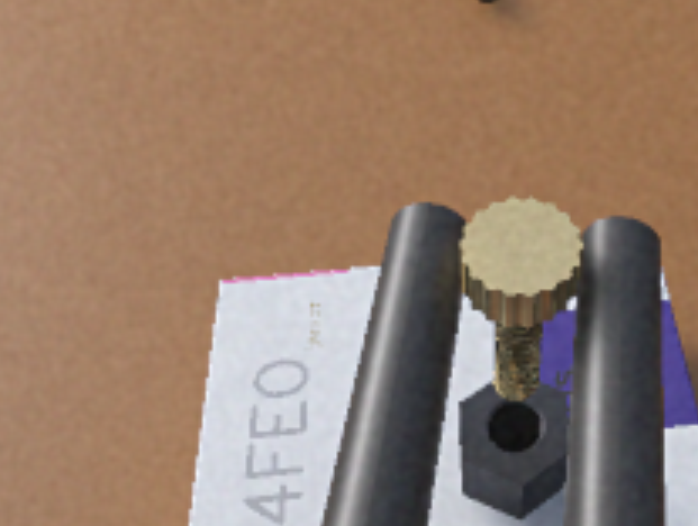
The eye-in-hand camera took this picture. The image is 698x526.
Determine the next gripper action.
It's lined up and straight, so slide it straight in.
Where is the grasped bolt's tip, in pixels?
[516, 381]
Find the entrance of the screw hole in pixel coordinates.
[515, 425]
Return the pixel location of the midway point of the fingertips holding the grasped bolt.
[525, 240]
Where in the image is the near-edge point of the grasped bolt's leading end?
[515, 401]
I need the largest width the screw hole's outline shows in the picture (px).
53
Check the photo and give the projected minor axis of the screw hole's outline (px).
49
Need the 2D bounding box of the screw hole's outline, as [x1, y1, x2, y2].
[488, 400, 542, 450]
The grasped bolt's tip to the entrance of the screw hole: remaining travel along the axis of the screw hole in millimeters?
7.5 mm
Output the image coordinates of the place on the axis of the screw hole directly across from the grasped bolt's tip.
[516, 383]
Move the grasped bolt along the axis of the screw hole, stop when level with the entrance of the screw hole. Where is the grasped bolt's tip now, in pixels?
[515, 423]
